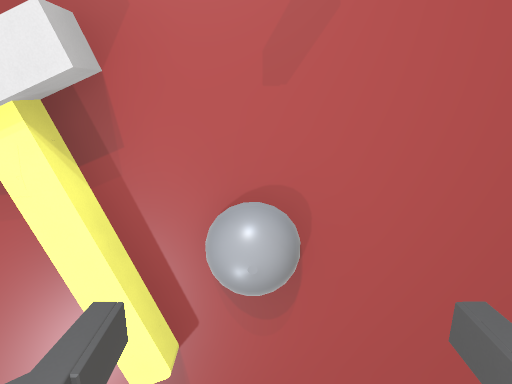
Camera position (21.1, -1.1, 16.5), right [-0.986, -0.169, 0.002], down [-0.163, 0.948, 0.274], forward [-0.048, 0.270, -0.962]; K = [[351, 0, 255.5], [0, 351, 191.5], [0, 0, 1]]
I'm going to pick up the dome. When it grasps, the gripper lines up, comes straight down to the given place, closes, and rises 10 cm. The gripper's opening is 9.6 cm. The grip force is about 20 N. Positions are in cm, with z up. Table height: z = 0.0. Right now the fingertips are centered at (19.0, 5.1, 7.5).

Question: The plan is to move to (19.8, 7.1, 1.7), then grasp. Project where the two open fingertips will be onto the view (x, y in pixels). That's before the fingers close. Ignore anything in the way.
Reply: (150, 275) and (354, 275)

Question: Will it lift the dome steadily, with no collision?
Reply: No.

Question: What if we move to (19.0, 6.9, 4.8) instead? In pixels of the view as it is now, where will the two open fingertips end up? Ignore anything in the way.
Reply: (148, 315) and (397, 315)

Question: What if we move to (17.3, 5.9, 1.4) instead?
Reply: (207, 259) and (410, 259)

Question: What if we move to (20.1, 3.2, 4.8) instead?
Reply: (125, 221) and (397, 221)

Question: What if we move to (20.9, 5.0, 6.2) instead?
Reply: (85, 283) and (377, 283)

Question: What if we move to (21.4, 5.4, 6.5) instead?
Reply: (63, 297) and (359, 297)

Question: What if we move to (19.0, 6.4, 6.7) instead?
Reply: (133, 337) and (425, 337)

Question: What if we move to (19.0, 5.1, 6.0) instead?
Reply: (142, 293) and (427, 293)
